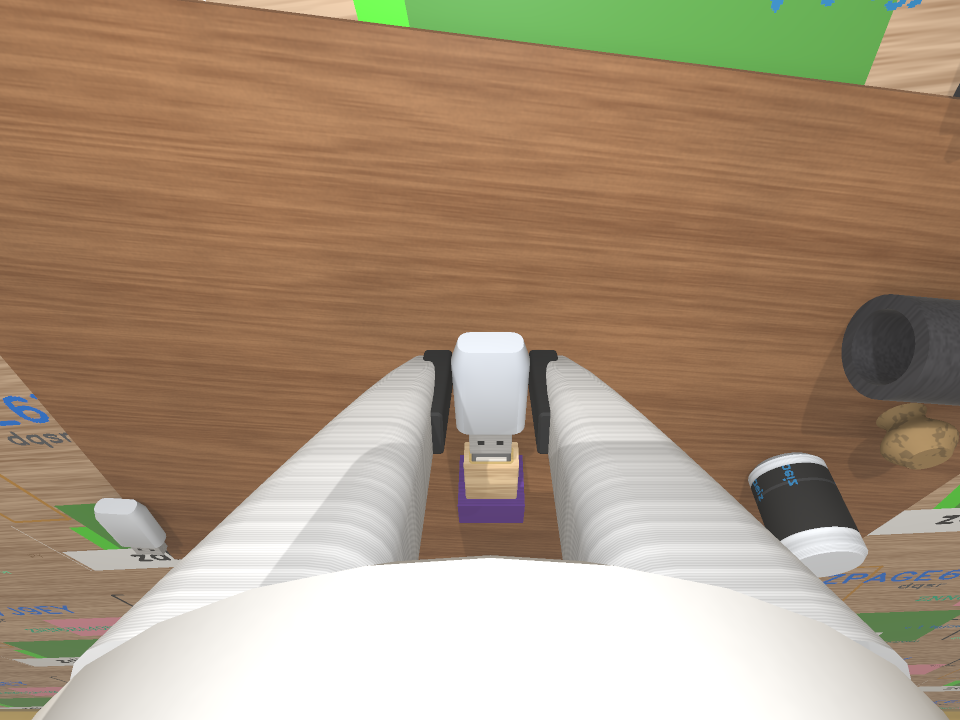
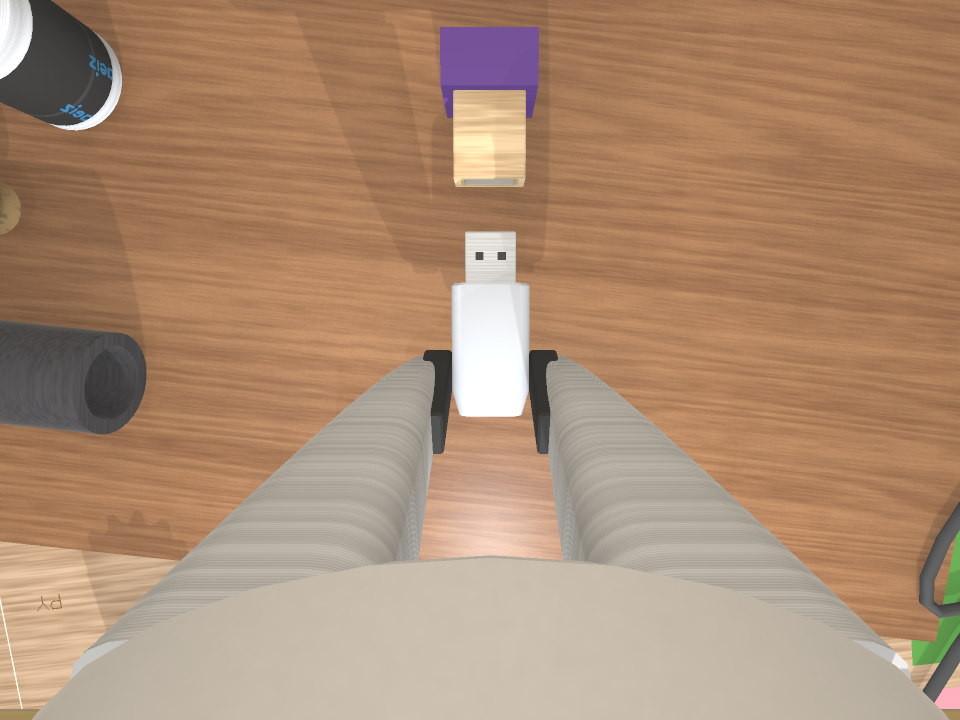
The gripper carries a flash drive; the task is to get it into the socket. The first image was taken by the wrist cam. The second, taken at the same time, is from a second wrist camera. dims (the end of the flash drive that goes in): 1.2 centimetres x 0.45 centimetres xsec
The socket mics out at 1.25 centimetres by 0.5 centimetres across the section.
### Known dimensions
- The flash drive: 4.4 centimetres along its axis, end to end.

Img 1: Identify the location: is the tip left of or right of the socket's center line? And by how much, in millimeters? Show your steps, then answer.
Tip at (490, 447), socket at (491, 454)
Gap along the axis ≈ 13.4 mm
Pushed straight in, it lands at (490, 471)
Its miss has a component of 0.7 px left
Scale that way ≈ 3.18 px/mm
Offset = 0.7 / 3.18 = 0.2 mm
Answer: Left, 0.2 mm
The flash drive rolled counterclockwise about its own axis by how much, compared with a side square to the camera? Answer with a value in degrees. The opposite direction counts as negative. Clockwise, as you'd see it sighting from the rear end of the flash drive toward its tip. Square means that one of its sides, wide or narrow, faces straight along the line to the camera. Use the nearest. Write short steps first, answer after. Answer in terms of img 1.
Across its tip, its midline runs from (470, 447) to (511, 447)
Square to the camera, that would run from (470, 447) to (511, 447)
So it's rolled about 0°
Answer: 0
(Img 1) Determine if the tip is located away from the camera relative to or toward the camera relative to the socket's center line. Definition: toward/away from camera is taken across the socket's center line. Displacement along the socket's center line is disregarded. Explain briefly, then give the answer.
Img 1: tip at (490, 447), socket at (491, 454)
Img 2: tip at (490, 233), socket at (489, 182)
Let g be the gap along the axis, d the offset away from img 1's camera, and s the offset to the right in img 1
s ≈ -0.2 mm
In img 1 it looks 2.2 mm out along the axis: 0.53 g + 0.85 d = 2.2
In img 2 it looks 11.6 mm out along the axis: 0.97 g + 0.25 d = 11.6
Solving: g = 13.5 mm, d = -5.8 mm
Answer: Toward
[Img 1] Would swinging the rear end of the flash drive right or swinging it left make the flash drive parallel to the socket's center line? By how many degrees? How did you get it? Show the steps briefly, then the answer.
Tip at (490, 447)
30 mm back along its center line: (490, 381)
If it were straight, that would be at (490, 381)
The difference has a component of 0.0 px left
At about 4.01 px/mm, that's 0.0 / 4.01 = 0.0 mm
Its rear end leans asin(0.0 / 30) = 0° that way
Answer: 0°
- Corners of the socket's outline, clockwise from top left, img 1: (471, 448), (510, 448), (511, 461), (471, 461)
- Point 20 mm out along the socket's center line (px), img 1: (491, 417)
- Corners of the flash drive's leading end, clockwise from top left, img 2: (465, 231), (516, 231), (515, 234), (465, 234)
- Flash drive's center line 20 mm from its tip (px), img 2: (490, 317)
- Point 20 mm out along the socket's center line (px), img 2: (489, 263)
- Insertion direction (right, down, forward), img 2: [0.00, -1.00, -0.09]
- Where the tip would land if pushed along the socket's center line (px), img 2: (490, 175)
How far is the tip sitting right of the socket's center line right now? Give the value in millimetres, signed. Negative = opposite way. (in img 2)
+0.2
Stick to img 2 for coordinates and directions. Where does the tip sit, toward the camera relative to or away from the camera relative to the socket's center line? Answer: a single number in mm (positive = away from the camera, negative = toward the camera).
-5.8
